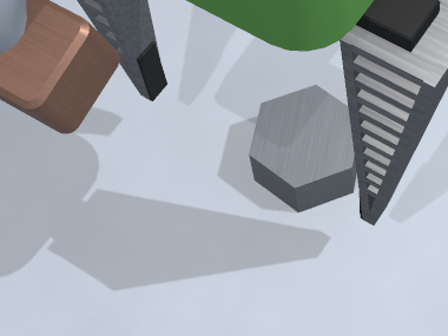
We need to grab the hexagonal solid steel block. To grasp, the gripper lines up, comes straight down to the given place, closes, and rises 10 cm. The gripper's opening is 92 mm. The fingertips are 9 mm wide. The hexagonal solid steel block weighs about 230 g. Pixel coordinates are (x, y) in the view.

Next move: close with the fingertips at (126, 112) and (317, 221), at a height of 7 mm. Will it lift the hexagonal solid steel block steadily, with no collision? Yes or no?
No
